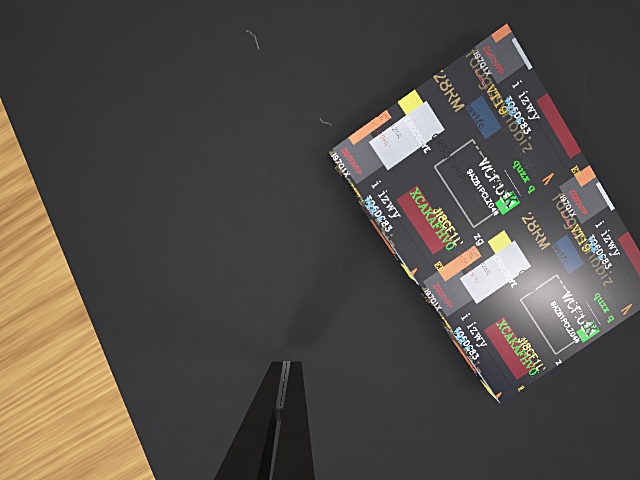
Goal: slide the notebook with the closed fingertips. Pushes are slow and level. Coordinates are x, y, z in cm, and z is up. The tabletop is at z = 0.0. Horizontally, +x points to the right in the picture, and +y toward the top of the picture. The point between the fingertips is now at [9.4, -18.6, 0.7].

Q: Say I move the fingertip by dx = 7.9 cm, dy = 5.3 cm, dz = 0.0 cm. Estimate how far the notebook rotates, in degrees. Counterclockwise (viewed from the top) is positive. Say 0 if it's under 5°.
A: 0

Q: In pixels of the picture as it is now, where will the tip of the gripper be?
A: [465, 247]

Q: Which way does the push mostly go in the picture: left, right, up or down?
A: right

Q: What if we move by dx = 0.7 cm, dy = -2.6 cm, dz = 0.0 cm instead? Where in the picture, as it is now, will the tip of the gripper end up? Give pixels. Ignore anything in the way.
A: [301, 419]
